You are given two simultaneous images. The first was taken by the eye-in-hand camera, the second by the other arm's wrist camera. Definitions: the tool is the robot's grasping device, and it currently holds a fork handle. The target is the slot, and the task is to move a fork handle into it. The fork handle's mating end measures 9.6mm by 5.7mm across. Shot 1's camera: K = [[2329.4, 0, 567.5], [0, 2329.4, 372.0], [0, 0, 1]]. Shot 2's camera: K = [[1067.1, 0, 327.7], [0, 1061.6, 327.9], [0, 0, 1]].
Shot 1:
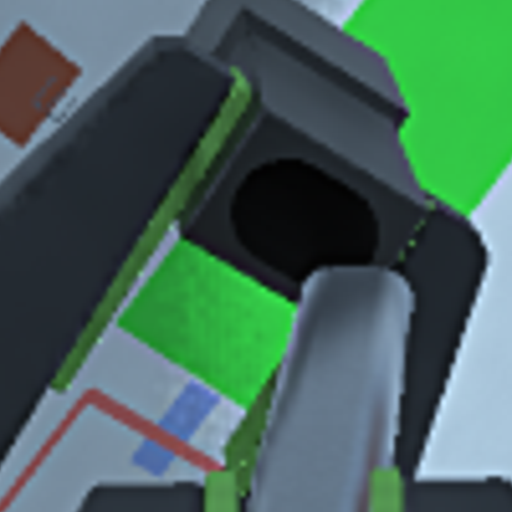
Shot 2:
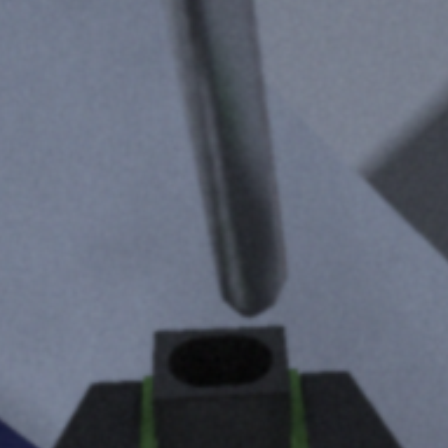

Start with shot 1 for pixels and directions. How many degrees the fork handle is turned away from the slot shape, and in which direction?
34° counterclockwise
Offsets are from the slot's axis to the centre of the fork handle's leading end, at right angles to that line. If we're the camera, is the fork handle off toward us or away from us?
away from us
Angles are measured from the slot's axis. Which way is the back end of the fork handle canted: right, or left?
It's canted left.
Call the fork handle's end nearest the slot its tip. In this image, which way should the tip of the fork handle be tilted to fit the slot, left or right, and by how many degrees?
Left, 8 degrees
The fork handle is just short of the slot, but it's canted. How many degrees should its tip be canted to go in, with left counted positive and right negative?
+8°
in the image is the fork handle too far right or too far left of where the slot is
too far right
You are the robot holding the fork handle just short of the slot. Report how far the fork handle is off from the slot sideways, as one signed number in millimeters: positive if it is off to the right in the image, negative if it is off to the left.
+3.3 mm
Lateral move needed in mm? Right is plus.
-3.3 mm
